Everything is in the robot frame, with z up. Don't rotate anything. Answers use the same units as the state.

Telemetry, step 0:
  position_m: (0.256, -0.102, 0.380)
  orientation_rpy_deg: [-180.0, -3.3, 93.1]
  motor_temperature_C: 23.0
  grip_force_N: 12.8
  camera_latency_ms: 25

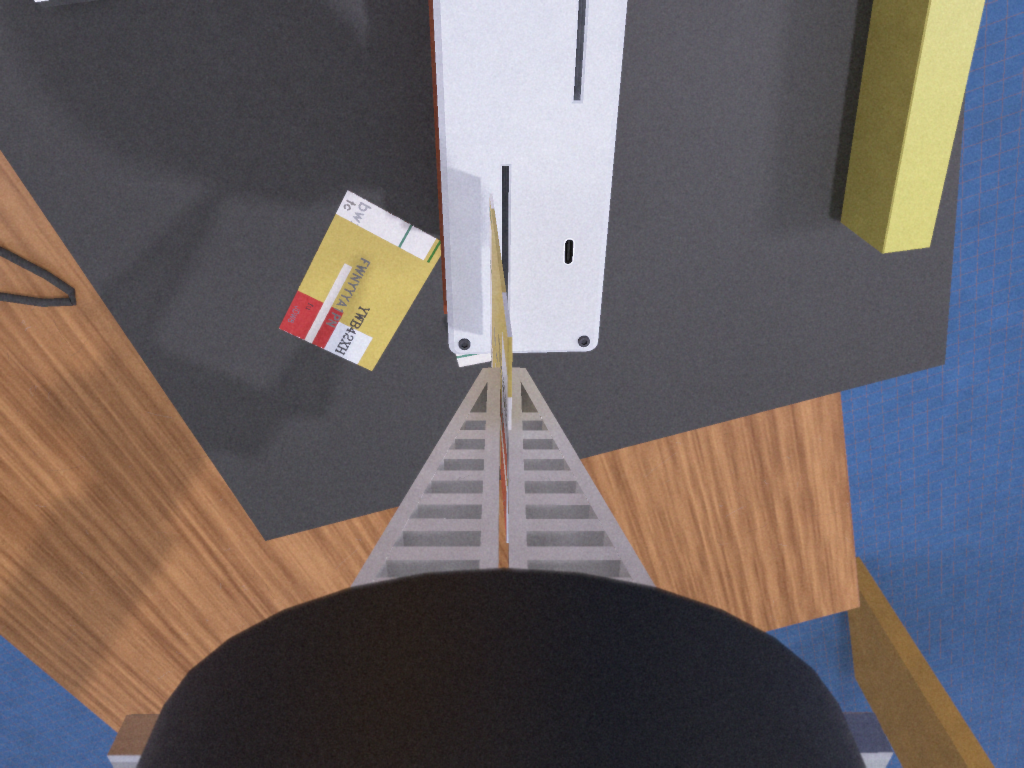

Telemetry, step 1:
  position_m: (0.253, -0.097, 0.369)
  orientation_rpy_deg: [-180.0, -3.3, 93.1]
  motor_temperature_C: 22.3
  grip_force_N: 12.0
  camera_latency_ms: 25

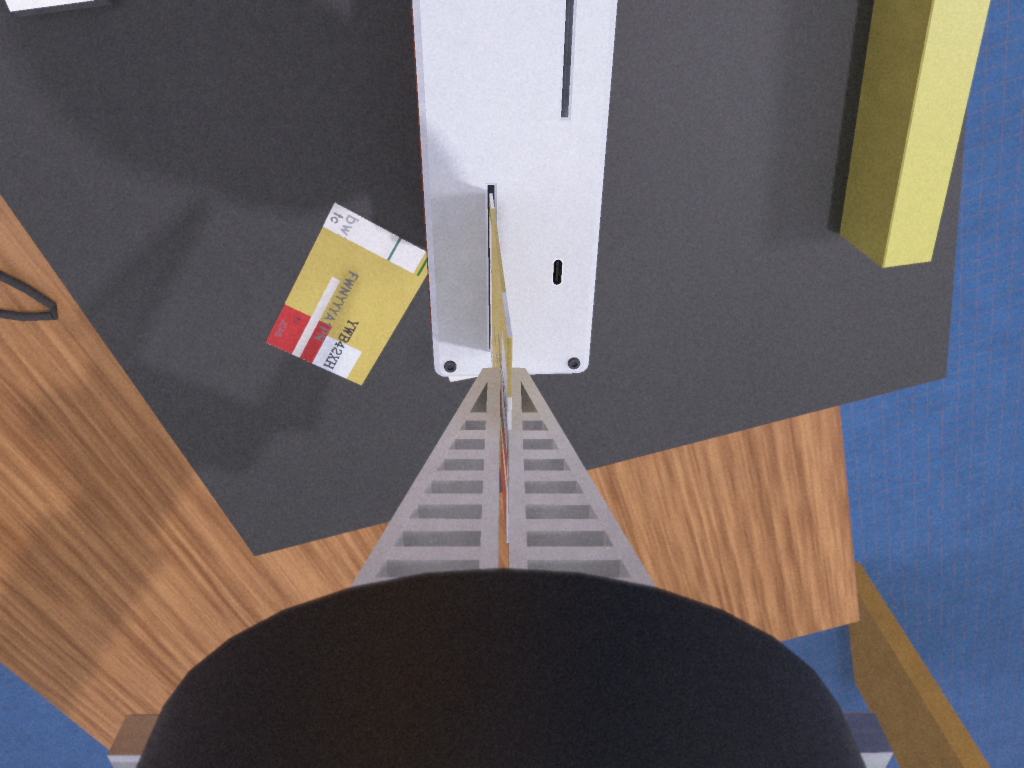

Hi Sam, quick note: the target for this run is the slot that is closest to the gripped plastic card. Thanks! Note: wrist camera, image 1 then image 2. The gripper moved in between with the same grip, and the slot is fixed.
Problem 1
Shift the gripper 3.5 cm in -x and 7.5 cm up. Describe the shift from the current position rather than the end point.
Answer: (-0.035, 0.000, 0.075)
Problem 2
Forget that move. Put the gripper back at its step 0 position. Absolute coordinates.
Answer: (0.256, -0.102, 0.380)
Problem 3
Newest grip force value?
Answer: 12.0 N
